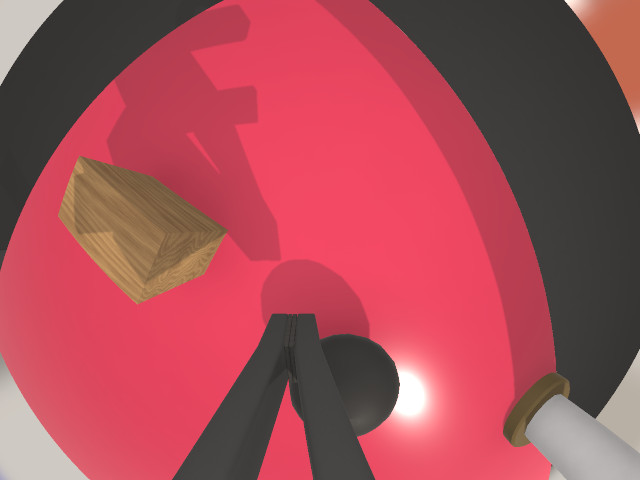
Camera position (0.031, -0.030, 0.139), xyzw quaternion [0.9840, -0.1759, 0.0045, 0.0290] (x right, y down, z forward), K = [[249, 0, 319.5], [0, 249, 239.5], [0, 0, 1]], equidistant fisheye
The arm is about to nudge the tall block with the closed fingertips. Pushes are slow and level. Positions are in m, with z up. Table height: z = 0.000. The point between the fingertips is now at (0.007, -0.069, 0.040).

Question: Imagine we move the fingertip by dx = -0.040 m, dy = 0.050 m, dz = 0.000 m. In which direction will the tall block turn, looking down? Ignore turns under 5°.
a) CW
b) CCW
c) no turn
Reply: c

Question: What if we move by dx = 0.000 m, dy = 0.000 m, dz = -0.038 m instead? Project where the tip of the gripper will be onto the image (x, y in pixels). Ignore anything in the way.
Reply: (299, 304)

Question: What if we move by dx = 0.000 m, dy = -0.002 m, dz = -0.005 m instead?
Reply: (296, 331)

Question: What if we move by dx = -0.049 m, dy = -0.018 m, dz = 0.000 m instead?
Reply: (218, 386)

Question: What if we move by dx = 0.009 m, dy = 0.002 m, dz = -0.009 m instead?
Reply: (313, 315)

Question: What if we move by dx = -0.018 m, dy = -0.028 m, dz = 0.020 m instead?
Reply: (276, 418)

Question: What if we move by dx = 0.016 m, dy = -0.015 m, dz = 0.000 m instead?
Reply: (340, 350)
